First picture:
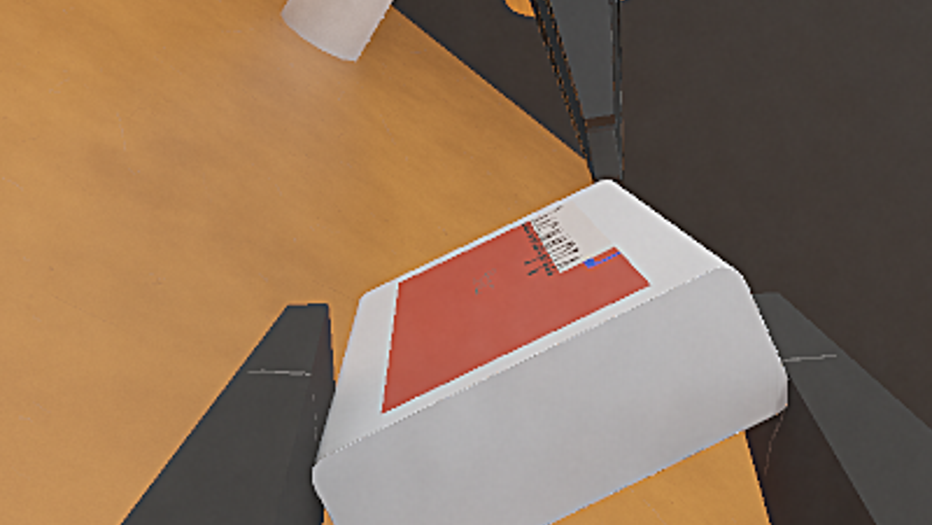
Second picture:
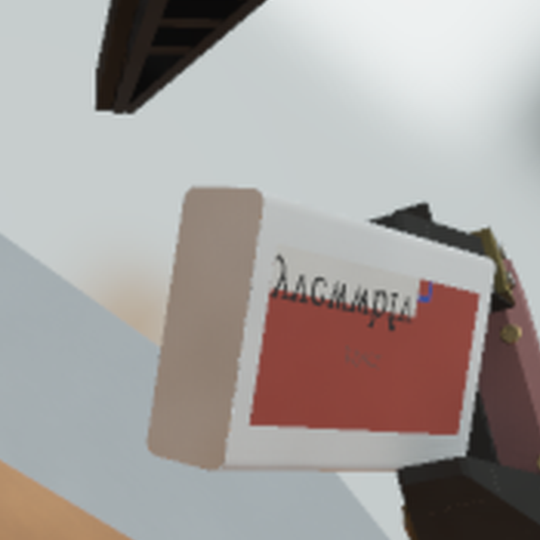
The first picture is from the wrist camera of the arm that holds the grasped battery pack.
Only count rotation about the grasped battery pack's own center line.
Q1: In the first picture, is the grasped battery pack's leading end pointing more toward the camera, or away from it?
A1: Away
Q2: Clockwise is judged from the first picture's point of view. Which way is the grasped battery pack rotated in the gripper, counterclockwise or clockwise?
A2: Counterclockwise
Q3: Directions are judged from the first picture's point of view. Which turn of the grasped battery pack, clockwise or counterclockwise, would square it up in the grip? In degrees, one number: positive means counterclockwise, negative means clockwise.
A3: -25
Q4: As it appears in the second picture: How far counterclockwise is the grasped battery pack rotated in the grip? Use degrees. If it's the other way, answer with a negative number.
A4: -25
